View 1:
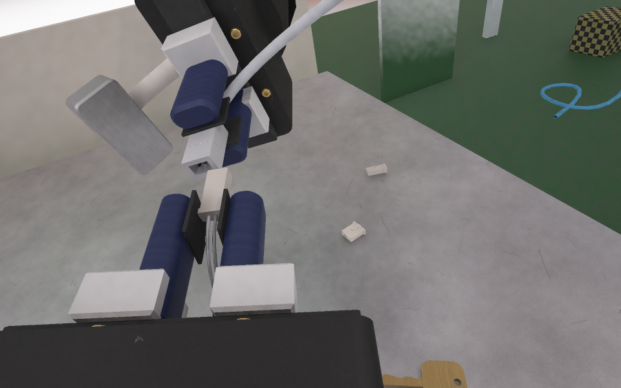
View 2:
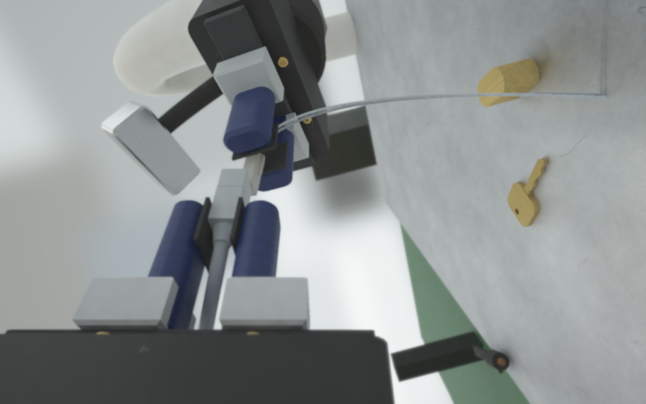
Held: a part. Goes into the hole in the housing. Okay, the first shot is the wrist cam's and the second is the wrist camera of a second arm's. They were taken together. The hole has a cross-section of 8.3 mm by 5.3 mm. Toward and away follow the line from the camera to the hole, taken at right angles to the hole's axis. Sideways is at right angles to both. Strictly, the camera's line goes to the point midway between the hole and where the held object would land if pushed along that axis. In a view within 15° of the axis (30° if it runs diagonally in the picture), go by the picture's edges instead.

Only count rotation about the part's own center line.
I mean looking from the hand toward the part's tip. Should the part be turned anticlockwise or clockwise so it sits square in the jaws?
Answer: clockwise
